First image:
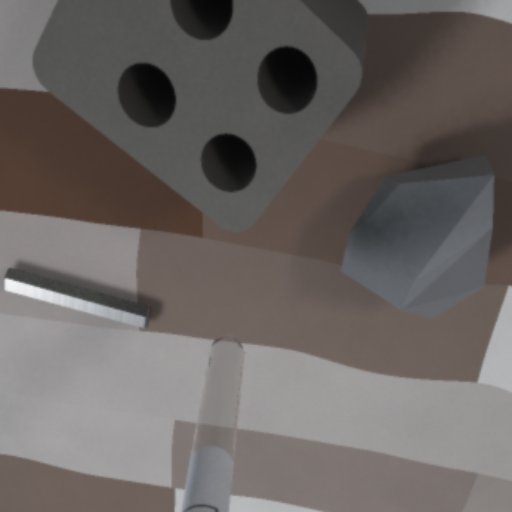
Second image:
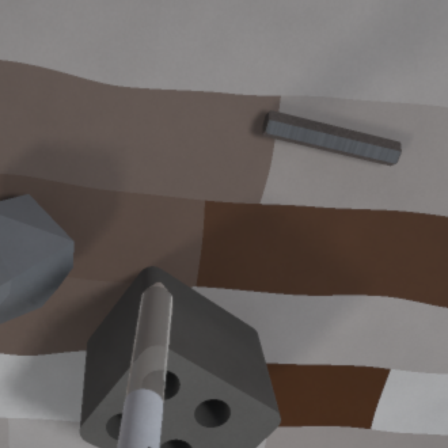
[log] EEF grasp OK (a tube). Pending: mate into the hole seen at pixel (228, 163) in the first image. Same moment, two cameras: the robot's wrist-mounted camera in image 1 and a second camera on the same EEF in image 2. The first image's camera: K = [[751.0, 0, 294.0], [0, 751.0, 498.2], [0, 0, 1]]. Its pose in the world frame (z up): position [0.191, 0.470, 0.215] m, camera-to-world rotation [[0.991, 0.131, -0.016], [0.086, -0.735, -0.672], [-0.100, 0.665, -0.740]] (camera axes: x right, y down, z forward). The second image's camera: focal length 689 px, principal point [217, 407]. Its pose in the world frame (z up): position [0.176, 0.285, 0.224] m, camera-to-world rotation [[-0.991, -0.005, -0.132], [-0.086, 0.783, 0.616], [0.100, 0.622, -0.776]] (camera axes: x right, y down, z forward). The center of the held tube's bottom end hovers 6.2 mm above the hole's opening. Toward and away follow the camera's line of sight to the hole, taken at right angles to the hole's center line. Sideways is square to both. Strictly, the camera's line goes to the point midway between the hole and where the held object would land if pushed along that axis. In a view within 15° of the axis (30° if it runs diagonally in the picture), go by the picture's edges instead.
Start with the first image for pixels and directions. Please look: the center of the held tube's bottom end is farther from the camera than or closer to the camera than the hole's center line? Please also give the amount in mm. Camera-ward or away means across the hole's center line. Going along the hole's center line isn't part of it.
farther, 35.6 mm
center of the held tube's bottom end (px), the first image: [229, 337]
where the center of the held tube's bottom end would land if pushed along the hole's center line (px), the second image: [158, 274]
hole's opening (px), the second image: [161, 385]

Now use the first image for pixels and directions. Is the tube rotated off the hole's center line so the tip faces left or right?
left

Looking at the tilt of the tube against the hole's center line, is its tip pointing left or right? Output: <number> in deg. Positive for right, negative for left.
-5
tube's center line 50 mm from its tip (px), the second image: [143, 404]
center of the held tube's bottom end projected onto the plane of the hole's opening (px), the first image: [233, 324]
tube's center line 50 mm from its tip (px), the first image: [211, 464]
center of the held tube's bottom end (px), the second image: [158, 285]
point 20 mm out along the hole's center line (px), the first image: [211, 198]

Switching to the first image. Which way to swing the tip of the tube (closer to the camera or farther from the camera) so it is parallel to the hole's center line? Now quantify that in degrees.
closer, 4°

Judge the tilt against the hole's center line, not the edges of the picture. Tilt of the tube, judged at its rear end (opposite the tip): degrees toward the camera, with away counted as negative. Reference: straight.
4°
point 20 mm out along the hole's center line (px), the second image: [163, 426]

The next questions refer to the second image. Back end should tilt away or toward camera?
toward
